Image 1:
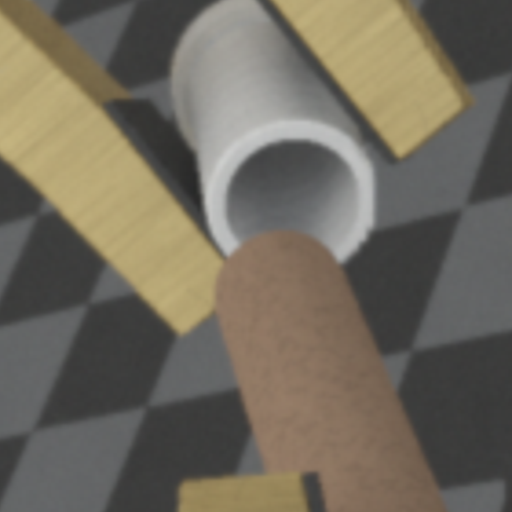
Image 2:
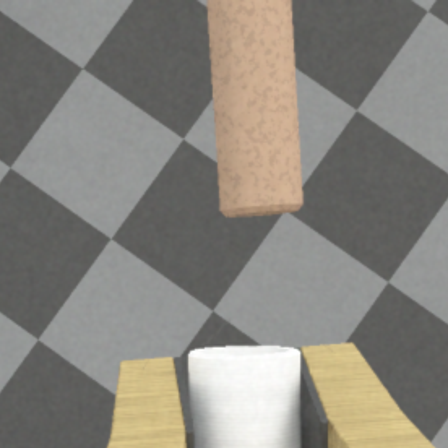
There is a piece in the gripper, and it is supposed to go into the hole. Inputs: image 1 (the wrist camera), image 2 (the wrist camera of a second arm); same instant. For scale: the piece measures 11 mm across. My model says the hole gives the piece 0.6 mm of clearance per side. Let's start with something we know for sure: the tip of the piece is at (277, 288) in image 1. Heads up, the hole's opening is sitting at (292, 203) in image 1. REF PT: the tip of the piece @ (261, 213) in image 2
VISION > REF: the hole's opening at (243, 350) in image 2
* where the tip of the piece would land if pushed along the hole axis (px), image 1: (260, 208)
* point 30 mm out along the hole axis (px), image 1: (325, 337)
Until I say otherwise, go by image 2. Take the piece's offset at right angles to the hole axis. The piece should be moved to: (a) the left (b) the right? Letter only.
a
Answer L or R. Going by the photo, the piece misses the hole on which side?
R
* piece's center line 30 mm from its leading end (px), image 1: (336, 444)
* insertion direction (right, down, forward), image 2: [0.03, 0.99, 0.12]
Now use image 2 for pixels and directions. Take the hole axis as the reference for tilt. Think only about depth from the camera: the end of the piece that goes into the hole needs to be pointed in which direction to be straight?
Away from the camera
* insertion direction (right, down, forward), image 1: [0.00, -0.46, 0.89]
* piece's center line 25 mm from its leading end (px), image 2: (250, 24)
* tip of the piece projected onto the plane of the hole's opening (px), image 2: (263, 351)
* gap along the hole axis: 18.6 mm
